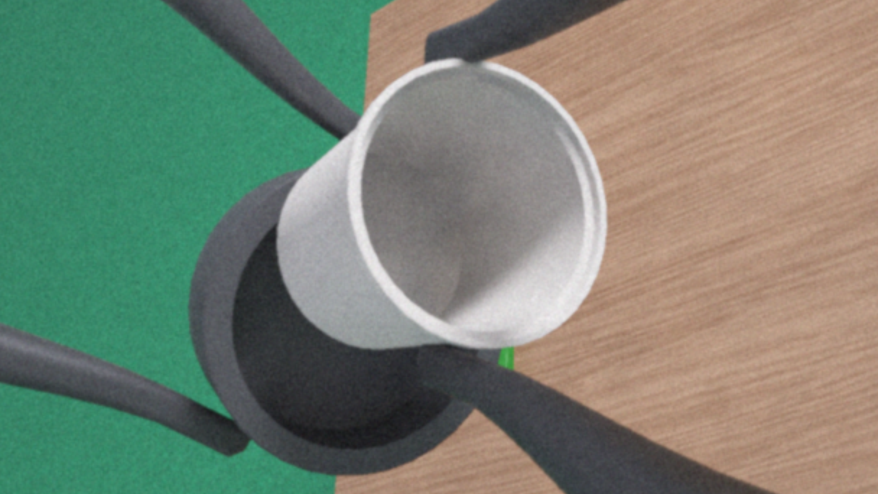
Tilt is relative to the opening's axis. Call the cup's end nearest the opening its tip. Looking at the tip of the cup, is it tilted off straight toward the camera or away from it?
Toward
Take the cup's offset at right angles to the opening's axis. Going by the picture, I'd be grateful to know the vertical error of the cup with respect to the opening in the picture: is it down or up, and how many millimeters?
Up, 13.2 mm
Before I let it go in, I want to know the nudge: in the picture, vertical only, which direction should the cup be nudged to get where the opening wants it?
Down
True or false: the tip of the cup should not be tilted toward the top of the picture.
False
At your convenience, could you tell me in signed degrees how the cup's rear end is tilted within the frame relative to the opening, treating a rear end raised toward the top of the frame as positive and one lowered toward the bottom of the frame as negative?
+13°
